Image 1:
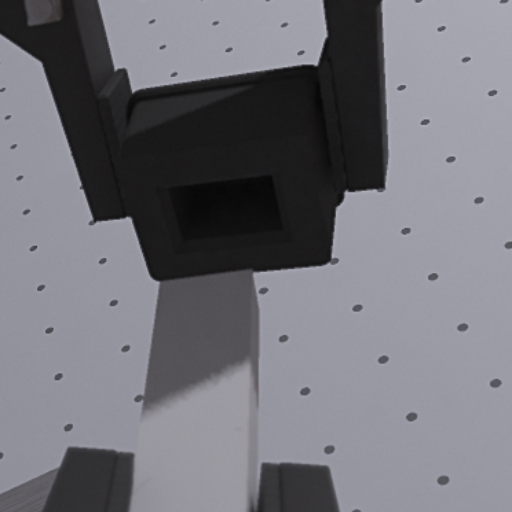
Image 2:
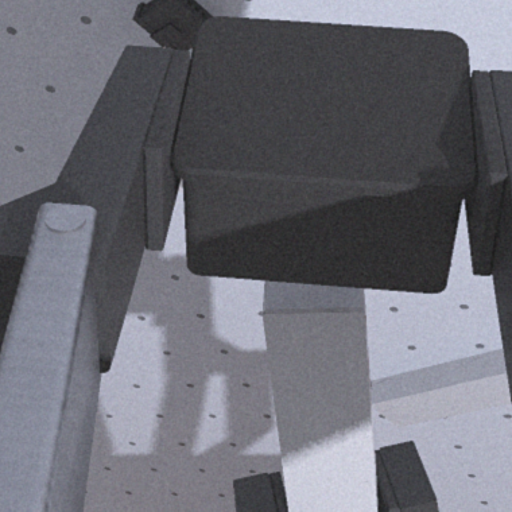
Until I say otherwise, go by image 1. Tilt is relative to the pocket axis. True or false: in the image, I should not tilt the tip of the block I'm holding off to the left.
True
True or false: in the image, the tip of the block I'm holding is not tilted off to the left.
False
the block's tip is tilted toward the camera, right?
no
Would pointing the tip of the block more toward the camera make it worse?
No
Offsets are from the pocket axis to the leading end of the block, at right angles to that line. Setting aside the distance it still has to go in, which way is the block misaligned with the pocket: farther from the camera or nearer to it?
Farther
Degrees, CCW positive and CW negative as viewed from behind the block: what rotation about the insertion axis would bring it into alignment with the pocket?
2°
